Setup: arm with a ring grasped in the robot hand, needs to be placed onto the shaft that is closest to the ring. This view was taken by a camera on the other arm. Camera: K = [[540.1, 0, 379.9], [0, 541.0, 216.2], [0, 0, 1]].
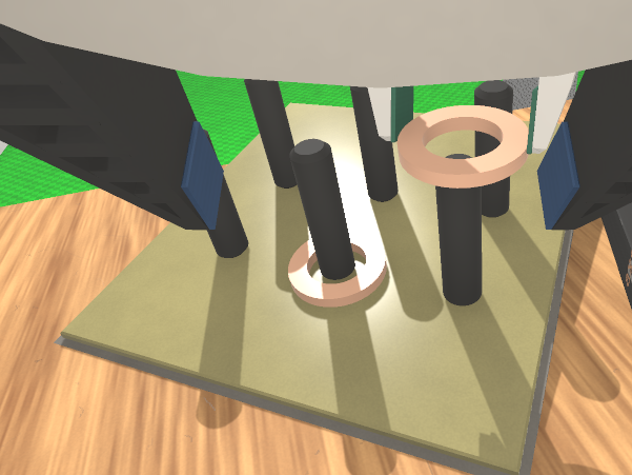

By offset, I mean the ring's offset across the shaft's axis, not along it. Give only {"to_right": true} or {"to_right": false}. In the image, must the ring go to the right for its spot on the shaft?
{"to_right": false}
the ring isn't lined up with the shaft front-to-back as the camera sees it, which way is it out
back, away from the camera
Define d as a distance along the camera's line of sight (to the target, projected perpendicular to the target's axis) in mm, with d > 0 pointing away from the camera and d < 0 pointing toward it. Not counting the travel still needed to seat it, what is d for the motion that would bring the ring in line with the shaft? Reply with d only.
-3.6
